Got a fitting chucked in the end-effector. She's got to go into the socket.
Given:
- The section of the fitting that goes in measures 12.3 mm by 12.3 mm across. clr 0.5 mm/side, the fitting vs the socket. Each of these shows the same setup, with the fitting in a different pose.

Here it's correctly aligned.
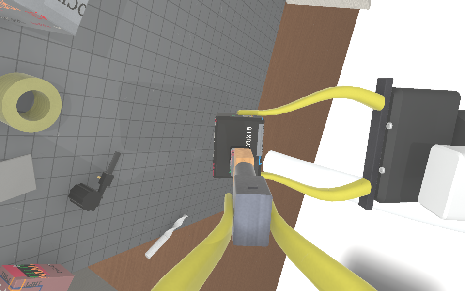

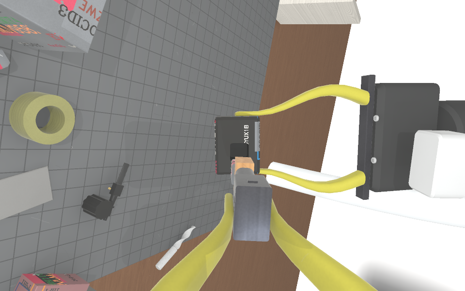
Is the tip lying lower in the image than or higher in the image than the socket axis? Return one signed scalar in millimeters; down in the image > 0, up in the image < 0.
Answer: 7
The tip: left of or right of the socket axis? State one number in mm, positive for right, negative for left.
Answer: 0
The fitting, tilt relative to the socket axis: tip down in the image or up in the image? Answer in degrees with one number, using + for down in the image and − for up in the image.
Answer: 2
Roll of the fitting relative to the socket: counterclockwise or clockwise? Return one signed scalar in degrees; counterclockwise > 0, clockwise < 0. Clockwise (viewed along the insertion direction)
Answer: -4
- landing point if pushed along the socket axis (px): (239, 161)

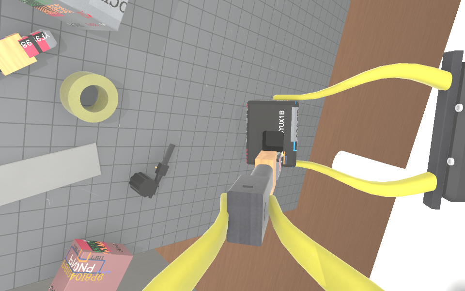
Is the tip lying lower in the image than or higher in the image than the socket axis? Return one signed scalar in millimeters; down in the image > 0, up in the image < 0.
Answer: 12
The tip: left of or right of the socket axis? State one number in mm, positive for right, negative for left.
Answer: 0
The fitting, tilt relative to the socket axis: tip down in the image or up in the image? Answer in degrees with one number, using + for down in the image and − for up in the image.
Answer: 1
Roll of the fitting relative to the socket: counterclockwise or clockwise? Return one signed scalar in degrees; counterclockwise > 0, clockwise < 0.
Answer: 0
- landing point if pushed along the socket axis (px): (271, 160)

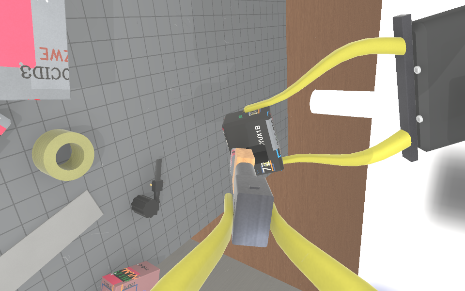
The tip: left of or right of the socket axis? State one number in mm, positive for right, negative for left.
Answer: -11
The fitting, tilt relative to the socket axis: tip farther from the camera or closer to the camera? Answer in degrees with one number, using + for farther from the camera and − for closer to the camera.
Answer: 12
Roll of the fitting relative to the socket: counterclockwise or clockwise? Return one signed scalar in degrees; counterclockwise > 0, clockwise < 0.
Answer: -22
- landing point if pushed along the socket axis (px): (240, 153)

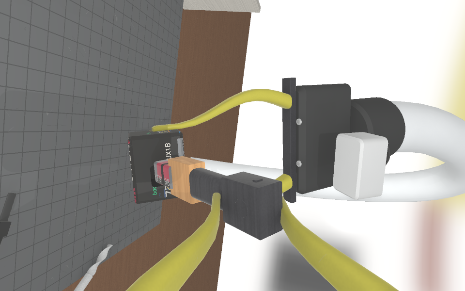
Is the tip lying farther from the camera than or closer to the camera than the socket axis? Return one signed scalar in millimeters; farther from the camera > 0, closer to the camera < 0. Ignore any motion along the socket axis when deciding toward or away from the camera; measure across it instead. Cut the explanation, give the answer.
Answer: -4
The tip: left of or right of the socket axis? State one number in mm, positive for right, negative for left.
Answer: 1
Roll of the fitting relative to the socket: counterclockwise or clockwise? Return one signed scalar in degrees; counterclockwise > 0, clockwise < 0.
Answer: 0
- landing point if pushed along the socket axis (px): (162, 168)

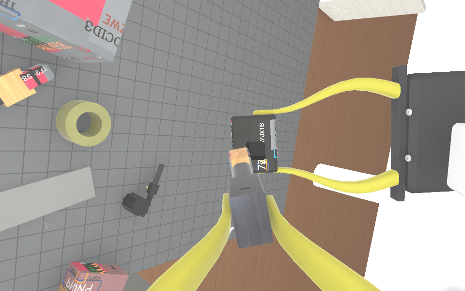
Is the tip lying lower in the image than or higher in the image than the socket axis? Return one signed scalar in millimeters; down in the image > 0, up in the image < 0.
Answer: 1
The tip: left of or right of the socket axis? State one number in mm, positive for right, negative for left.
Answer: -8
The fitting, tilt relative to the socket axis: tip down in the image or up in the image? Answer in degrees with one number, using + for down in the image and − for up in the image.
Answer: -5
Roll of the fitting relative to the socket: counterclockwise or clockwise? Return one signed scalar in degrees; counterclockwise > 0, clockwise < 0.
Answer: 7
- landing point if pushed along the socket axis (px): (244, 151)
